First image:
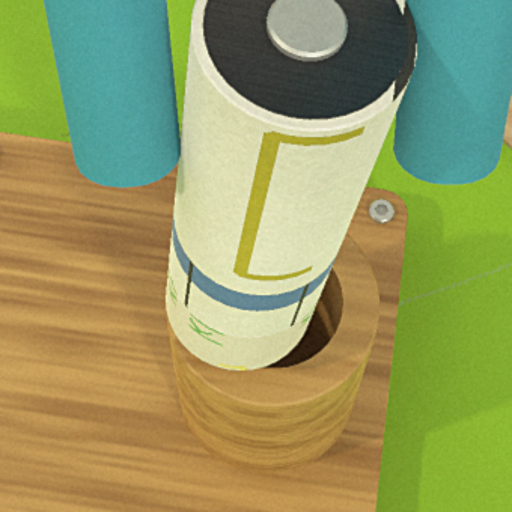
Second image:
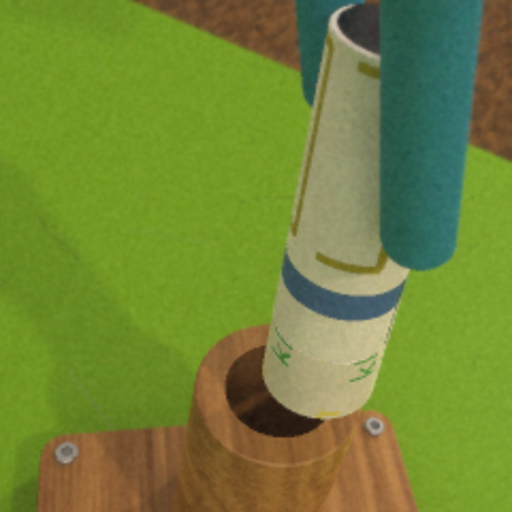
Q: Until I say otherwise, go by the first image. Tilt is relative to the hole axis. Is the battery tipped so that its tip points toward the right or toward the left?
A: Its tip points toward the left.
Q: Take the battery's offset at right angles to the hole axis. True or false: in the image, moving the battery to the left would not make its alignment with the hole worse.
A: False
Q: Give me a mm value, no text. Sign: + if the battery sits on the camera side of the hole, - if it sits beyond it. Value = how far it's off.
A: 4.1
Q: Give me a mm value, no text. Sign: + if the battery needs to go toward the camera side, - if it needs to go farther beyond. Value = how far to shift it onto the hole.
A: -4.1
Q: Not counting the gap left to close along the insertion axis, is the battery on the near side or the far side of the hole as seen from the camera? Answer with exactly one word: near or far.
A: near
